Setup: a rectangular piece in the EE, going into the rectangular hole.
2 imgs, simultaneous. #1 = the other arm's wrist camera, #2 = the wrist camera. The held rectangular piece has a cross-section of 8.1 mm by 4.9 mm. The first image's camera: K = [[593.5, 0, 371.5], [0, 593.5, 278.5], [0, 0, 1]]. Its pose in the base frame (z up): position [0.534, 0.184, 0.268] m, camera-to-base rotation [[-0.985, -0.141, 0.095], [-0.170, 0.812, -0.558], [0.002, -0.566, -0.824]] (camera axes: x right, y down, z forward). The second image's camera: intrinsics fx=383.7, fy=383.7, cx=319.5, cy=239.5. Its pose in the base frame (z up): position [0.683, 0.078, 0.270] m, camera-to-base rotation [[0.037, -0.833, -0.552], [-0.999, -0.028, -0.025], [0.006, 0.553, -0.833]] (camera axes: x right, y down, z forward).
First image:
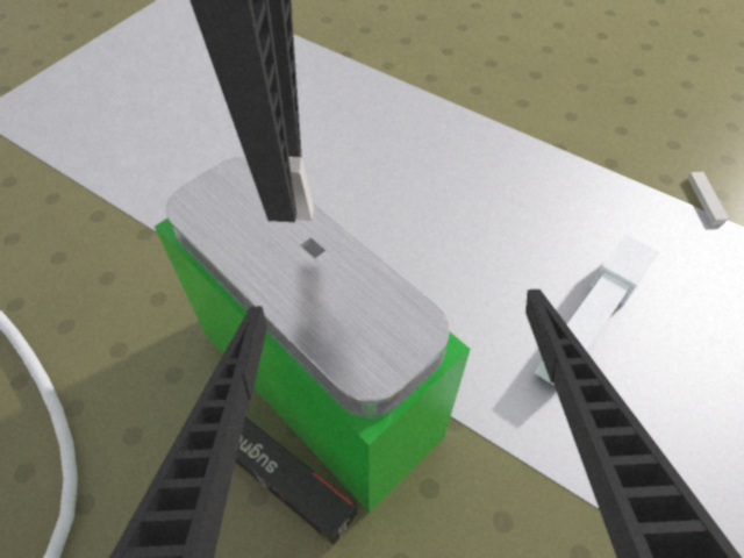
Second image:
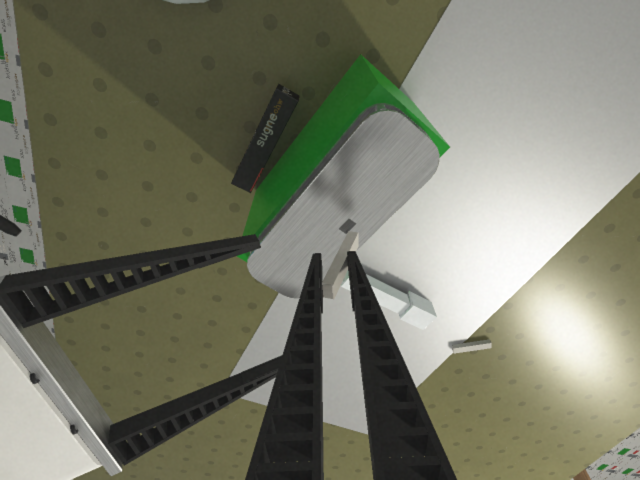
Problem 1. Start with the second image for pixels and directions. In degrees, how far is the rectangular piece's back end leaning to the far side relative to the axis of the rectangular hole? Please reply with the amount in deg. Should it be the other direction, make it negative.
0
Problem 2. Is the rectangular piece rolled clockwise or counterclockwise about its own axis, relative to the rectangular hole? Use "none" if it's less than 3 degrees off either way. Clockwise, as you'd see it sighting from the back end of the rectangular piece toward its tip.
Counterclockwise
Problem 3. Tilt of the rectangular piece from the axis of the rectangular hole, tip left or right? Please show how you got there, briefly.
Tip at (353, 238)
30 mm back along its center line: (334, 277)
If it were straight, that would be at (359, 277)
The difference has a component of 24.6 px left
At about 2.35 px/mm, that's 24.6 / 2.35 = 10.5 mm
Its back end leans asin(10.5 / 30) = 20° that way, so its tip points right
So: Right
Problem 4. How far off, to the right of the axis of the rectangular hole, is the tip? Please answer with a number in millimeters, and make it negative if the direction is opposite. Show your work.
Tip at (353, 238), rectangular hole at (347, 226)
Gap along the axis ≈ 16.3 mm
Pushed straight in, it lands at (351, 221)
Its miss has a component of 4.5 px right
Scale that way ≈ 1.91 px/mm
Offset = 4.5 / 1.91 = 2.4 mm
So: 2.4
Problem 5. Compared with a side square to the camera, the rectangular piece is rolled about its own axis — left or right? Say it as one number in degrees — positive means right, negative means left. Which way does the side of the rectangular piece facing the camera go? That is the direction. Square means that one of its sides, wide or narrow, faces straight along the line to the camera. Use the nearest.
-22
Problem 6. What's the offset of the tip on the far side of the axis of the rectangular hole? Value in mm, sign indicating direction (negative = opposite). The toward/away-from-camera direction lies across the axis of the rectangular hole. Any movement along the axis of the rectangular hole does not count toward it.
-2.8
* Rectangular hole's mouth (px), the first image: (312, 247)
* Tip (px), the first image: (301, 213)
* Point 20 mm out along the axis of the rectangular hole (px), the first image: (308, 211)
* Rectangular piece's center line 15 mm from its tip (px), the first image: (296, 197)
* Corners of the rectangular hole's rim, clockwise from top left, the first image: (299, 245), (310, 237), (326, 250), (314, 258)
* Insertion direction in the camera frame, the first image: [0.00, 0.57, 0.82]
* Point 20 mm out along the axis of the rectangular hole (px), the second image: (350, 247)
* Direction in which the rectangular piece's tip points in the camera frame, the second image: [0.34, -0.57, 0.75]
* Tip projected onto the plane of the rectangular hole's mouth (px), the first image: (305, 242)
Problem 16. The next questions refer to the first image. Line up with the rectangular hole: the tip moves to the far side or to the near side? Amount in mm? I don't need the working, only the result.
2.7 mm to the near side
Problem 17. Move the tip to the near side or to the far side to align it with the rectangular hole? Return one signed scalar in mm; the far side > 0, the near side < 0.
-2.7
